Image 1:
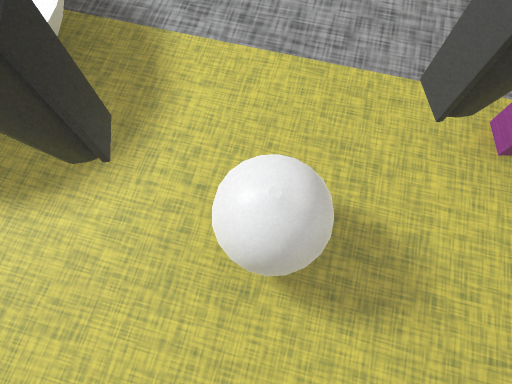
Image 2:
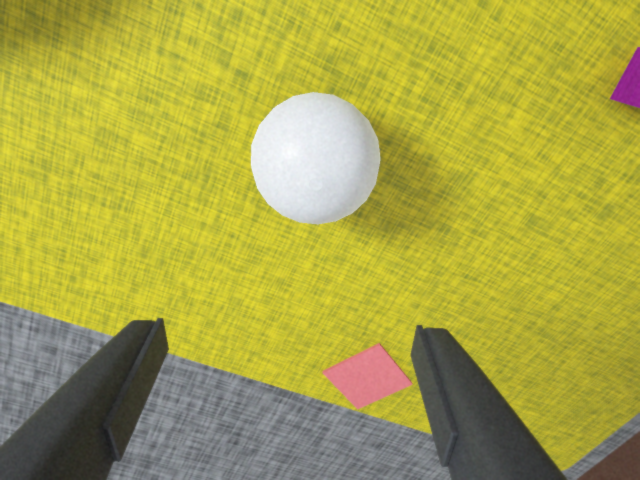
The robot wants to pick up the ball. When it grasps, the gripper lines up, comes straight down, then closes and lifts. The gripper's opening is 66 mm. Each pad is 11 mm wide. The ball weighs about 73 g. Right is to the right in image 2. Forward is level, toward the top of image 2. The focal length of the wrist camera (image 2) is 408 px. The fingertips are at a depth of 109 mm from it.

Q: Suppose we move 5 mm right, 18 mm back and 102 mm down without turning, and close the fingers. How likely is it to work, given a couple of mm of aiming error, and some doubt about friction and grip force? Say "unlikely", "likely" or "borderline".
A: unlikely
